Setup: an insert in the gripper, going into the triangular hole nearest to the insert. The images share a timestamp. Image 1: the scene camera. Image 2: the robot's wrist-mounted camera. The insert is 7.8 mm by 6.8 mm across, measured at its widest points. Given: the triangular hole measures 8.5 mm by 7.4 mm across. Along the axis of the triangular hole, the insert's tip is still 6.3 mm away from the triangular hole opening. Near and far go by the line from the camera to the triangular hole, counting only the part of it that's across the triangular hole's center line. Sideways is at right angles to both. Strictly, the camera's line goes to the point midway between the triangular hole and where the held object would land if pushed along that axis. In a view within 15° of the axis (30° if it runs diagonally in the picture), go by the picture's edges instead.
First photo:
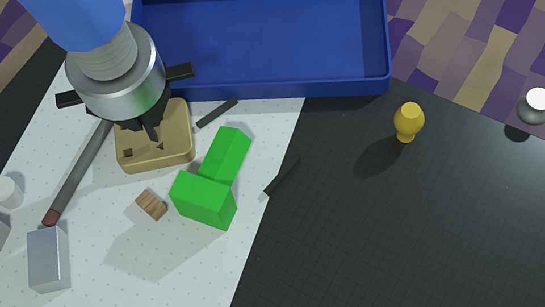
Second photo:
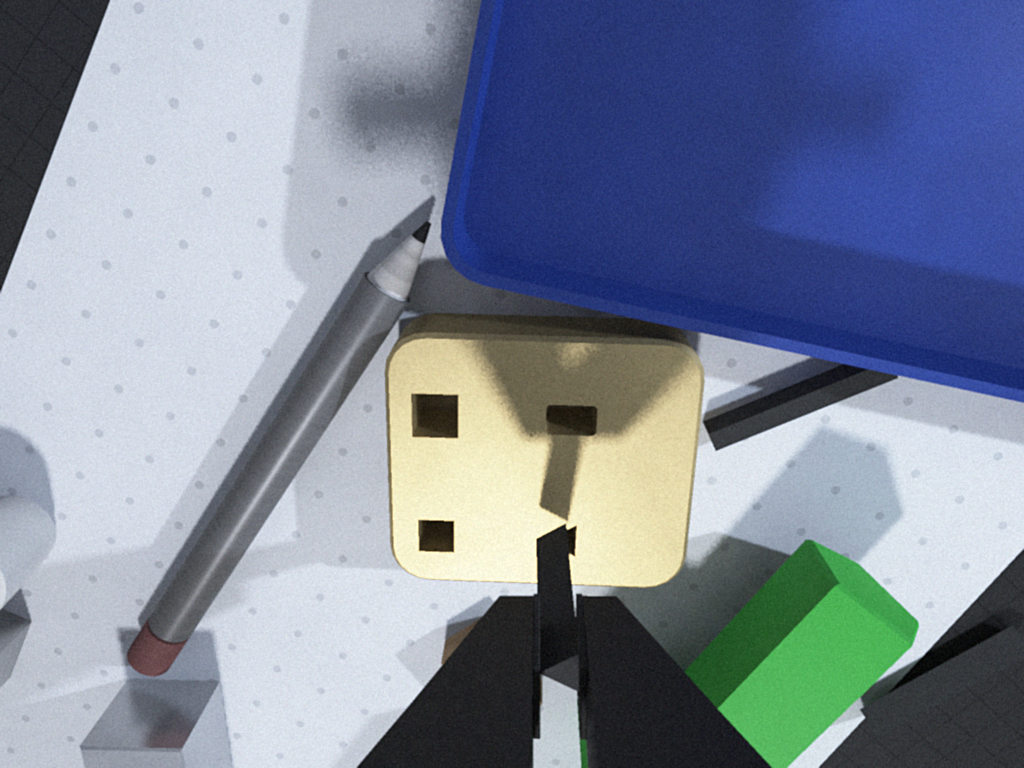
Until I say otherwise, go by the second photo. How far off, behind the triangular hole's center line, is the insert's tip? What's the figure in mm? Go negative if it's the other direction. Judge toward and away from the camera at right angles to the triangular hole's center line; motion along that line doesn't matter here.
-4
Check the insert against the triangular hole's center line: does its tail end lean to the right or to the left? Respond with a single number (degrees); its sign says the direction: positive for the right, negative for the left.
1
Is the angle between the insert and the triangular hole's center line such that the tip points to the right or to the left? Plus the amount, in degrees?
1° left
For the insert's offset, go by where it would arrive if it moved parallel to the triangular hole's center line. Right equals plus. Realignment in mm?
2 mm
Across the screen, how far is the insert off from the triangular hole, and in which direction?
2 mm to the left
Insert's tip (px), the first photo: (155, 139)
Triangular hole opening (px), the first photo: (160, 146)
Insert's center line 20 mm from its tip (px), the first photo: (150, 128)
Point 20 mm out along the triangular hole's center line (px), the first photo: (155, 135)
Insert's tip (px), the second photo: (556, 538)
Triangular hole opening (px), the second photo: (565, 540)
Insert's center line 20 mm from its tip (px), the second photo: (559, 589)
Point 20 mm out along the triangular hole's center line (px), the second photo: (568, 590)
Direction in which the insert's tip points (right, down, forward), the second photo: [0.02, -0.32, 0.95]
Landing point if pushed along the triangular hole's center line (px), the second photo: (555, 524)
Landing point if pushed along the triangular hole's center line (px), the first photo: (157, 142)
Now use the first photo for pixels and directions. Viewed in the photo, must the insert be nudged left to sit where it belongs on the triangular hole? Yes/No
No
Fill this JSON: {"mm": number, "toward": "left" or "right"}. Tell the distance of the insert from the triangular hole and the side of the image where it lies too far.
{"mm": 1, "toward": "left"}
